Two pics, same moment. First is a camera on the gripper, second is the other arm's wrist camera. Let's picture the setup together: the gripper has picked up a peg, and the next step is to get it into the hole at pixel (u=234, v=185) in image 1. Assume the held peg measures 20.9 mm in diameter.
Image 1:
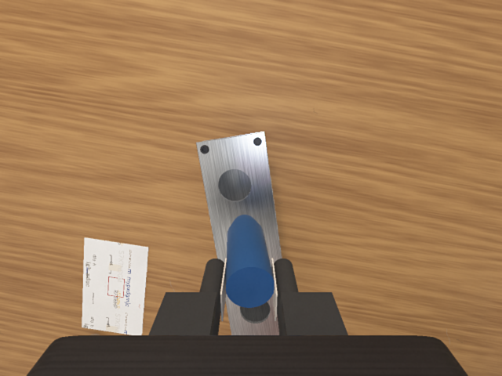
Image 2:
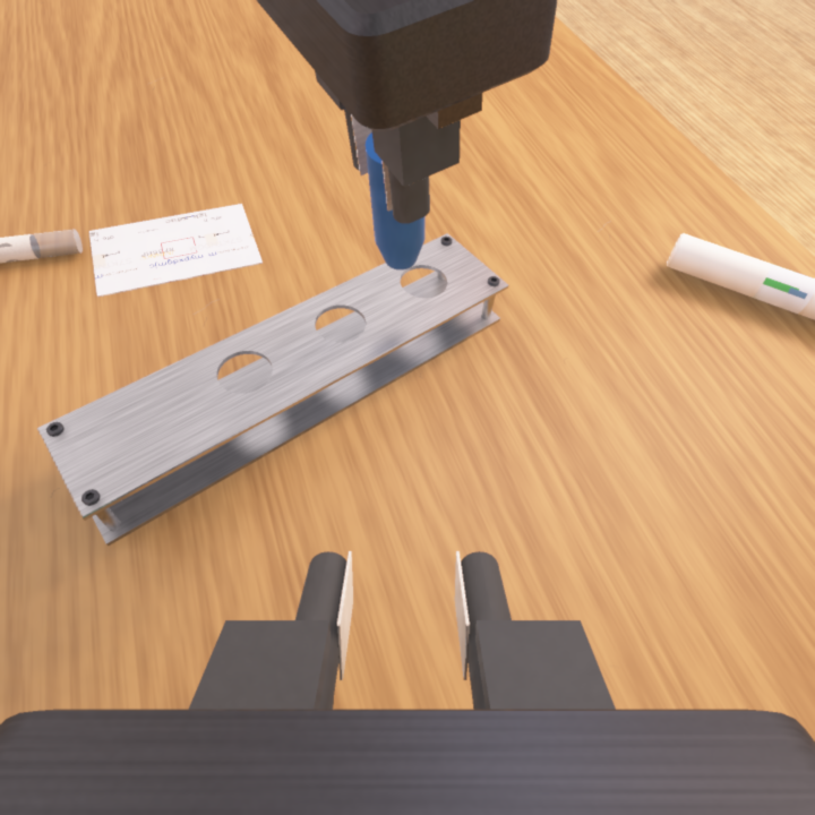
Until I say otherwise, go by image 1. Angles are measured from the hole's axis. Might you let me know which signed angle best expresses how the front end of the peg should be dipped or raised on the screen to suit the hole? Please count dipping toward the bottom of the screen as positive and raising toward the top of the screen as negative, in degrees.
+8°

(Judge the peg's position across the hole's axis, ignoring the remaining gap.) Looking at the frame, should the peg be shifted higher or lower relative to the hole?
Higher

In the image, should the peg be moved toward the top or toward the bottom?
Top

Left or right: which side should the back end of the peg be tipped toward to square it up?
Left

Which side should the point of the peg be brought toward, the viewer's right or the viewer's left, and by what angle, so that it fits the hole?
The viewer's right, 6°

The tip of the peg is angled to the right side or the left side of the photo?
It is angled to the left side.

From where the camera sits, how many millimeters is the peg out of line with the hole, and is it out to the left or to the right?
8.5 mm, to the right

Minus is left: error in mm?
8.5 mm

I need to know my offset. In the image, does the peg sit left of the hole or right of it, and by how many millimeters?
Right of it, 8.5 mm
